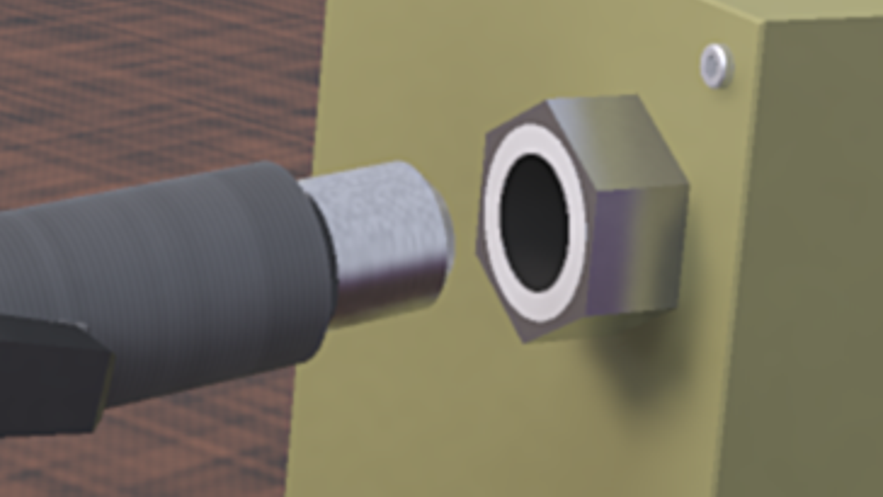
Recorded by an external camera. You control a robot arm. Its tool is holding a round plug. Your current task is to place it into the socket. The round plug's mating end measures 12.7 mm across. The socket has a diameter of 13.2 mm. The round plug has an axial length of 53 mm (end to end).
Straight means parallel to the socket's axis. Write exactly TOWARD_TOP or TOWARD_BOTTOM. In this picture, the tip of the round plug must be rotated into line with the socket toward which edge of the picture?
TOWARD_BOTTOM

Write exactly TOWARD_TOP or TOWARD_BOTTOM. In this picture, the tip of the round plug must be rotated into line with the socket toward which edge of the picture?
TOWARD_BOTTOM

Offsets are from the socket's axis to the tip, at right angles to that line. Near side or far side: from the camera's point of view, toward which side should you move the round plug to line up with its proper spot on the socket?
Far side

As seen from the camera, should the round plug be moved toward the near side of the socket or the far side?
far

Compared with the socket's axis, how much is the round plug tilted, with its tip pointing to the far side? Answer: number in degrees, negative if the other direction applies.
0

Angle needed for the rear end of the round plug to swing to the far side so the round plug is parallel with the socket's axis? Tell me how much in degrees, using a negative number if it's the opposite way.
0
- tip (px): (427, 231)
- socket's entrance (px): (534, 222)
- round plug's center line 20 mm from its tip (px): (214, 277)
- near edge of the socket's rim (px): (570, 219)
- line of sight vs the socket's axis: 60°
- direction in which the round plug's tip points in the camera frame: [0.80, -0.12, 0.59]
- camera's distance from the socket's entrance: 33.0 cm
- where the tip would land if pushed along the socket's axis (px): (658, 213)
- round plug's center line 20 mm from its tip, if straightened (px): (210, 248)
